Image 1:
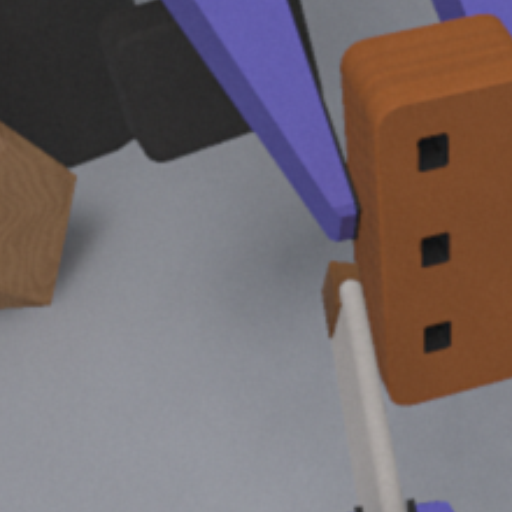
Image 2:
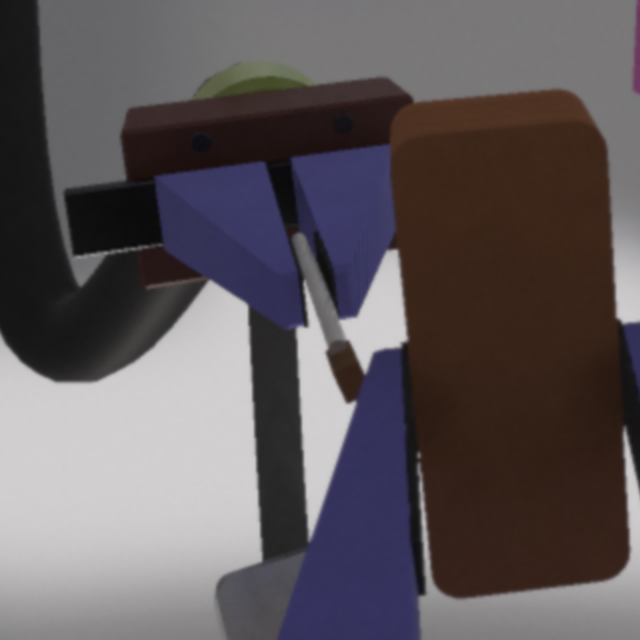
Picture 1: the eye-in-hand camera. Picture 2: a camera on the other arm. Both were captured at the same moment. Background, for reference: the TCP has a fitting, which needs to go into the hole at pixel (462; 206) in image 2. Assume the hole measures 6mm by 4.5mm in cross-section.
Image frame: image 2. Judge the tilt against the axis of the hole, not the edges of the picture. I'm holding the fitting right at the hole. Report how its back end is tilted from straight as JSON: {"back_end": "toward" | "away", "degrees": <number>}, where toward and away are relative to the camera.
{"back_end": "away", "degrees": 6}
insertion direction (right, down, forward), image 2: [0.09, 0.24, -0.97]
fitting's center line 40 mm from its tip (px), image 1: (380, 503)

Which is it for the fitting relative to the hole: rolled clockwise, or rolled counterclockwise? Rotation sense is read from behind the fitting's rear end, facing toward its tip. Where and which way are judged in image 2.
clockwise

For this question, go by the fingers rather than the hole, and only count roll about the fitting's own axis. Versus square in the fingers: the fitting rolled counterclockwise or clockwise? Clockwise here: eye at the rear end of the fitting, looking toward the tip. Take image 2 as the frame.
clockwise

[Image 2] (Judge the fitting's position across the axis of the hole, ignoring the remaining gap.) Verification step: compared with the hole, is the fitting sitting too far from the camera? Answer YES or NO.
YES

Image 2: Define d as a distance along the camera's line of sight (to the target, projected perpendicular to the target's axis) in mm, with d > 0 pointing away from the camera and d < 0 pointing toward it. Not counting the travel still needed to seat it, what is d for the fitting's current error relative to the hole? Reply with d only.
29.7

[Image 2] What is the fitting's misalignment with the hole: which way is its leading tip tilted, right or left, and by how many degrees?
Right, 10 degrees

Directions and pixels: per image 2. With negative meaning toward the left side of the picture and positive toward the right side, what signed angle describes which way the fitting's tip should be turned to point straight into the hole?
-10°
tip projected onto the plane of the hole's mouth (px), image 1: (314, 222)
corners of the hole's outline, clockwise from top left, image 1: (423, 326), (451, 319), (451, 347), (424, 354)
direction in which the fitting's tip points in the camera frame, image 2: [0.26, 0.14, -0.96]

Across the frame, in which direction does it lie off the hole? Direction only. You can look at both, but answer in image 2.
left

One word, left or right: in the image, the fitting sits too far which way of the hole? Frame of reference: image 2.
left
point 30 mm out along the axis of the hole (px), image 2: (452, 141)
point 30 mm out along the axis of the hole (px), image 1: (511, 484)
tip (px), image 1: (339, 277)
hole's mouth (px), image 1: (437, 337)
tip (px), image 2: (352, 383)
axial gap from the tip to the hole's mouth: 0.0118 m
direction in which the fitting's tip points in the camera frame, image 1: [-0.14, -0.58, 0.80]
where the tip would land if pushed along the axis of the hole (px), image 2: (349, 424)

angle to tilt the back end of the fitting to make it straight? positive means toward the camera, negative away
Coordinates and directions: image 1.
-7°

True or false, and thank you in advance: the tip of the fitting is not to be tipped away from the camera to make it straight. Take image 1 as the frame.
True
